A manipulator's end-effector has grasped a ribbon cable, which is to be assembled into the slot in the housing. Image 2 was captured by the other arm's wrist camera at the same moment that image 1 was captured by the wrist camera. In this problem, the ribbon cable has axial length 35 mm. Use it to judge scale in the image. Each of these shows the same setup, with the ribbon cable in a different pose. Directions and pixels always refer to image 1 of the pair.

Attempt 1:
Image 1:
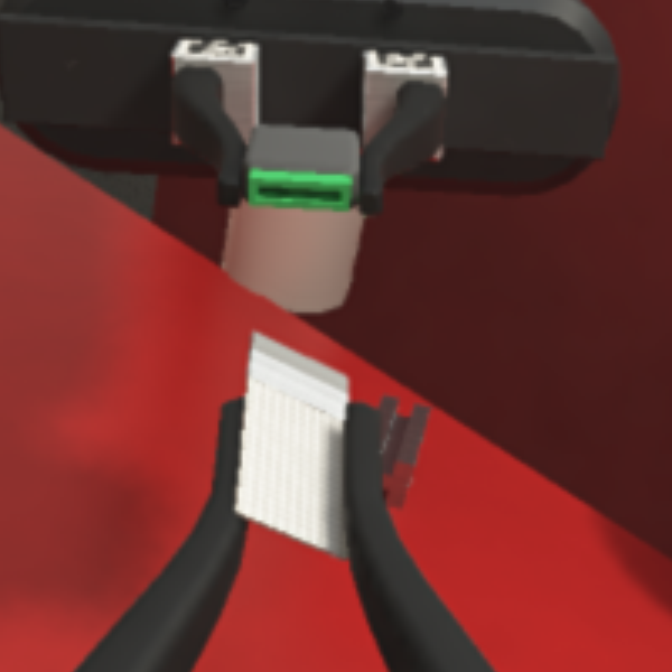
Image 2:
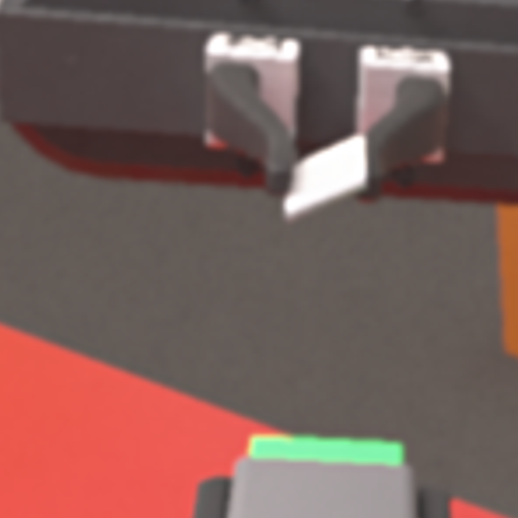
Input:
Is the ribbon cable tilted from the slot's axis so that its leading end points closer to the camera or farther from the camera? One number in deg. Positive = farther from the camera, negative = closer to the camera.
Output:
-10

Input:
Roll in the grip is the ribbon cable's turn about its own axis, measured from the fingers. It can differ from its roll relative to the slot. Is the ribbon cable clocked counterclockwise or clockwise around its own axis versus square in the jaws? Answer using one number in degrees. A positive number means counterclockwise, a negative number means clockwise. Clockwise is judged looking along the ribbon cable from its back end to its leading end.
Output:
-27

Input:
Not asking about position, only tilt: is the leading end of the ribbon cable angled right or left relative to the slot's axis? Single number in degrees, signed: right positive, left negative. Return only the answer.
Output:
-1

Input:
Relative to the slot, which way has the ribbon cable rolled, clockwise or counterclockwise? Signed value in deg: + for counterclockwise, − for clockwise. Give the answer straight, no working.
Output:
-27

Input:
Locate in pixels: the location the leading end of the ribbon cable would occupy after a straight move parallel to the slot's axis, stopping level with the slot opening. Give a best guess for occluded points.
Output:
[312, 195]

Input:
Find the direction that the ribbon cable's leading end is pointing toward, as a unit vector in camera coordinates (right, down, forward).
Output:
[-0.06, -0.64, 0.77]

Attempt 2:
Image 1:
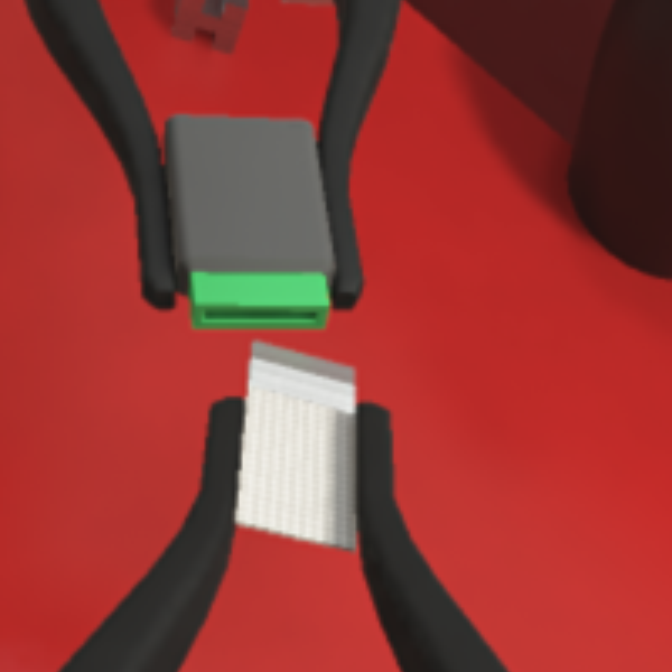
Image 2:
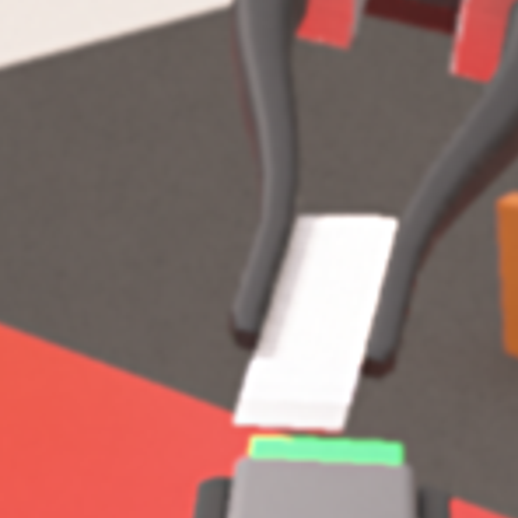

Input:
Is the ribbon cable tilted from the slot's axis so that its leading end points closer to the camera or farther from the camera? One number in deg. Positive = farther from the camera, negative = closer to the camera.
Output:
21

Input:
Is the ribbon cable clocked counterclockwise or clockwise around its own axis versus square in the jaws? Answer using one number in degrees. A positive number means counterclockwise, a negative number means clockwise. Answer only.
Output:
-15

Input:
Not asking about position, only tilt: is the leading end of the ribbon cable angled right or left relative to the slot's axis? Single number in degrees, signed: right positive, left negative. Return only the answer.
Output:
6

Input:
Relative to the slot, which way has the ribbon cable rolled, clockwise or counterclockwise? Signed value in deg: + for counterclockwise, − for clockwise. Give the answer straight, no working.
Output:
-11

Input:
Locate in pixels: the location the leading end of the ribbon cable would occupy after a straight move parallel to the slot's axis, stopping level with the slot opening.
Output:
[297, 317]

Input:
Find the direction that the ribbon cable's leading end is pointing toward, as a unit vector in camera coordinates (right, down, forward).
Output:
[-0.06, -0.64, 0.77]

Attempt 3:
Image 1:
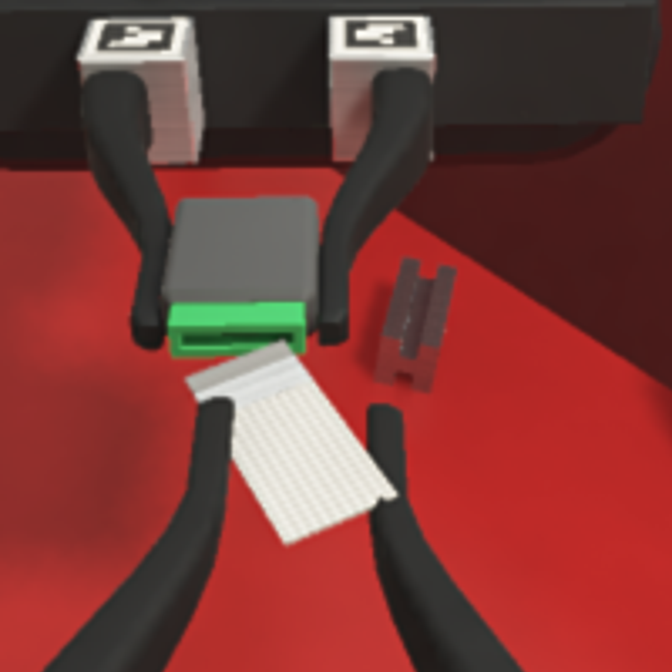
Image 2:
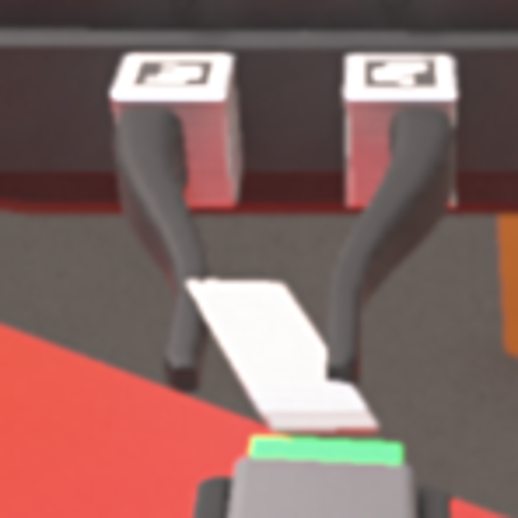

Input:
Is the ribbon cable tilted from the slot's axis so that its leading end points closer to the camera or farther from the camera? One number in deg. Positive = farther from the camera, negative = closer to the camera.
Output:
6

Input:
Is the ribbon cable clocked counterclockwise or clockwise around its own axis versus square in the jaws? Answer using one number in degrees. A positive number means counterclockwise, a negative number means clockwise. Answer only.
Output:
15

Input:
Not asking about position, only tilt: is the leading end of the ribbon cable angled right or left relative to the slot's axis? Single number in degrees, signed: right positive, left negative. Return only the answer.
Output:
-21

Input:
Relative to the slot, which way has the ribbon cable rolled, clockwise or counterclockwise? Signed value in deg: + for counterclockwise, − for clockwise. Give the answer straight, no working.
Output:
10

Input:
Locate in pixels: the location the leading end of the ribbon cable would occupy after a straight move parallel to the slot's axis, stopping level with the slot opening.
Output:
[237, 338]

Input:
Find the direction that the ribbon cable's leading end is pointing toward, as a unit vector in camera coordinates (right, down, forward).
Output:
[-0.43, -0.57, 0.71]
